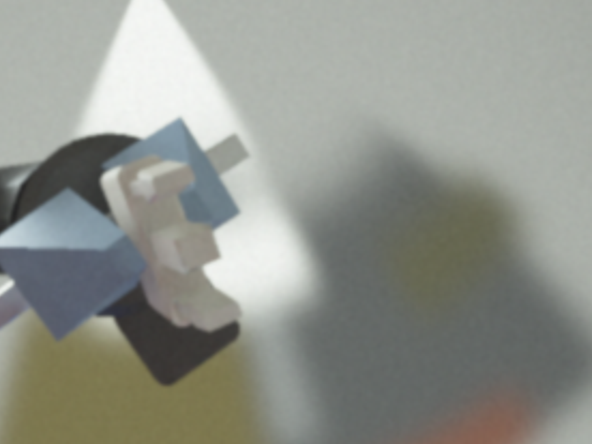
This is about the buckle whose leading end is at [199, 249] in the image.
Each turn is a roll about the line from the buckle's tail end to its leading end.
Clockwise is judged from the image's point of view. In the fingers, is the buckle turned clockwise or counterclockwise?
clockwise

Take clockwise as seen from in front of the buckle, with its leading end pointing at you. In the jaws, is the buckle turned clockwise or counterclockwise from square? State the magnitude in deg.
12° clockwise

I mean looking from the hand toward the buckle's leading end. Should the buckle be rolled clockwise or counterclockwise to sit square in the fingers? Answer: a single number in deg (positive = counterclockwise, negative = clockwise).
-12

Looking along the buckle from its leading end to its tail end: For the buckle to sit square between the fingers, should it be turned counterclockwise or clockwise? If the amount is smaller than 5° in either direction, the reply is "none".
counterclockwise
